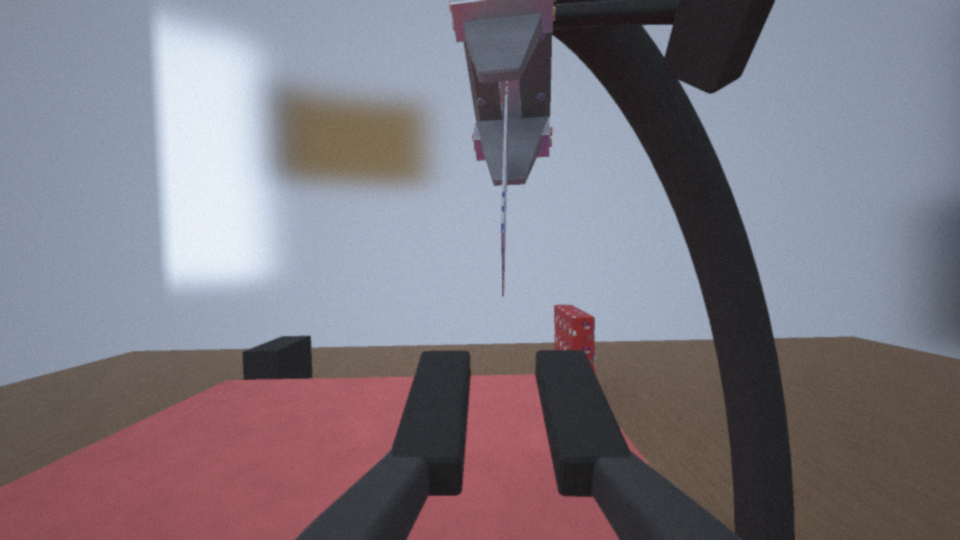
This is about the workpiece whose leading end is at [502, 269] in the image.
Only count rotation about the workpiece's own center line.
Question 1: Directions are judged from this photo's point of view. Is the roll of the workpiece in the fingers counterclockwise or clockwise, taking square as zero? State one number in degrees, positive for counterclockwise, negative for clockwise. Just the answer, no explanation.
-5
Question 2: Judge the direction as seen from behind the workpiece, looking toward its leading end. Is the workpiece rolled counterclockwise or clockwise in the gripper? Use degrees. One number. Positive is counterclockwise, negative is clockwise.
5
